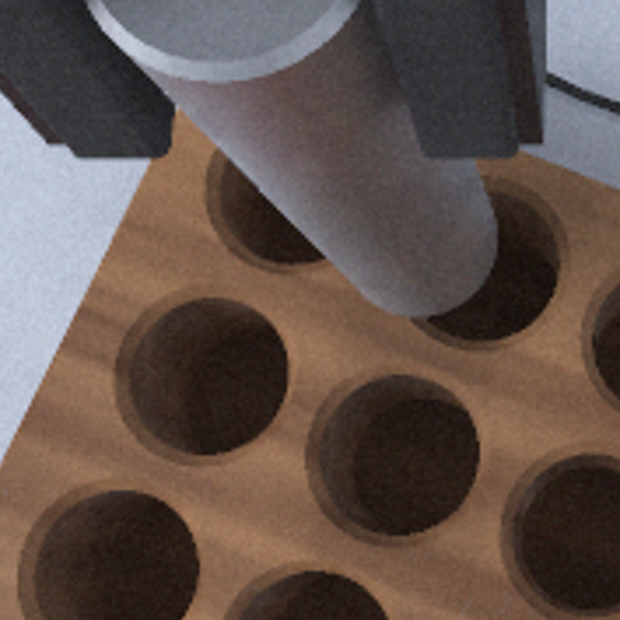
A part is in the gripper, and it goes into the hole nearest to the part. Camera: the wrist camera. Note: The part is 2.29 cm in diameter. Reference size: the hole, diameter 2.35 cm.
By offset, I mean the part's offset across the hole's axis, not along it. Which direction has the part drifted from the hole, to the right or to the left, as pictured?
It has drifted to the left.
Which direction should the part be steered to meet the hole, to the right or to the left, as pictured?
It should be steered to the right.
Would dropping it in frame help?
Yes
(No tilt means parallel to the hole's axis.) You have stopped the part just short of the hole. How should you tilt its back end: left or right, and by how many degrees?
Right, 2°
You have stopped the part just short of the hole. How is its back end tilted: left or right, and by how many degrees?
Left, 2°
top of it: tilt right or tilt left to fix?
right
